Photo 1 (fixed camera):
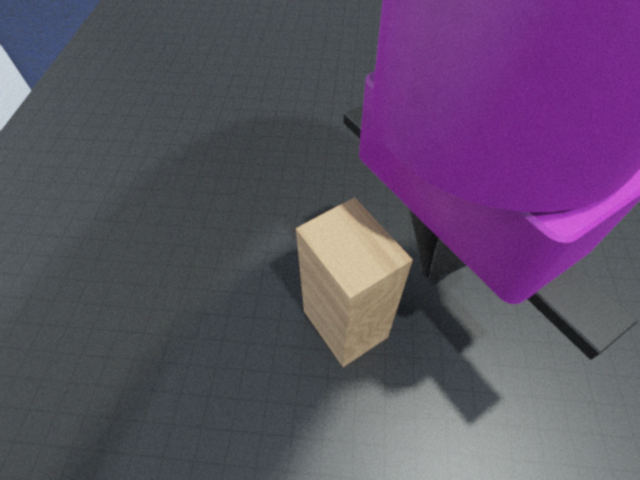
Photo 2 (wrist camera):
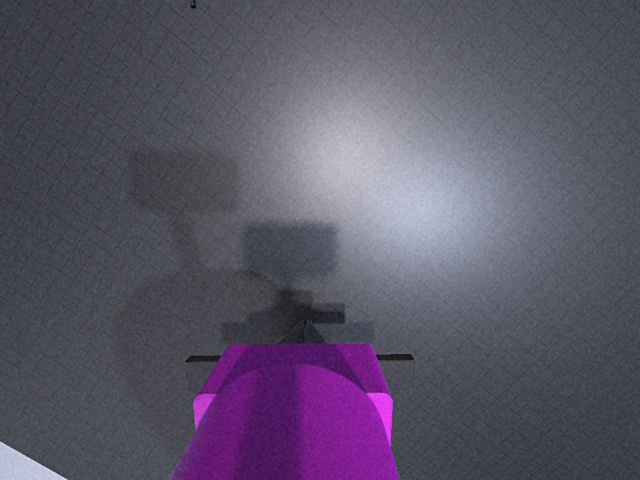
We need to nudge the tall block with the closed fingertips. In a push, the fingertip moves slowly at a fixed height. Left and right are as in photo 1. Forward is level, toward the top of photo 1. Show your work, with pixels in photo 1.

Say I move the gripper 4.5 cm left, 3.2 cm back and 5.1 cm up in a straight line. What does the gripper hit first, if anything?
Path of the gripper's tip: (432, 275) to (335, 284)
Height above the table: 1.5 cm to 6.6 cm
After 2.8 cm, a finger hits the tall block at (406, 254).
Answer: The tall block
